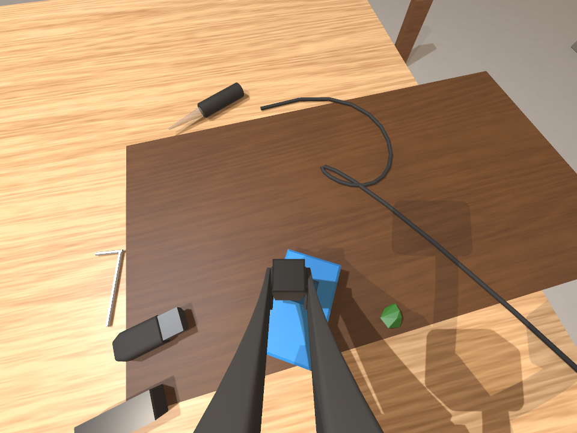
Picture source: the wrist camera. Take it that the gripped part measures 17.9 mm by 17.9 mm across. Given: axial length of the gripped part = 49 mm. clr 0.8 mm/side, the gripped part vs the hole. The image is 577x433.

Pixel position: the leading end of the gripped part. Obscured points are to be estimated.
[287, 287]
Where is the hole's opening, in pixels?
[303, 290]
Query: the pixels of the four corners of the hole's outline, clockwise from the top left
[294, 273], [319, 281], [312, 307], [286, 299]
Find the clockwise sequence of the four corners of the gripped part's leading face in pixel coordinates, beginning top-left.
[277, 276], [298, 276], [299, 299], [276, 299]
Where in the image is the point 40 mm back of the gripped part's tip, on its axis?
[288, 277]
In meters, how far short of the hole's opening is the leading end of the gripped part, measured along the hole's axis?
Hard to tell from nearly end-on: roughly 0.0010 to 0.0210 m. A side view would help.
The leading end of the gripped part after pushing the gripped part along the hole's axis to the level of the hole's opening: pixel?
[288, 289]
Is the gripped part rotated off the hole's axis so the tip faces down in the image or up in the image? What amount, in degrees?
Up, 0.2 degrees
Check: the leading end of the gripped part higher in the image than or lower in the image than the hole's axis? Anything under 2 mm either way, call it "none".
none
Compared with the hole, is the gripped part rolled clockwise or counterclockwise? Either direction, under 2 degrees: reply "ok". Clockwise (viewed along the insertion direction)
Counterclockwise
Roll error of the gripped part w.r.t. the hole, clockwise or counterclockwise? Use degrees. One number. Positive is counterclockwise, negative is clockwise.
17.8
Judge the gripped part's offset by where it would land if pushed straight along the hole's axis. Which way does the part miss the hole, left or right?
left
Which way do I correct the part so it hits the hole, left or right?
right
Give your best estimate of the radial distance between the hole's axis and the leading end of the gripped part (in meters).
0.0113 m
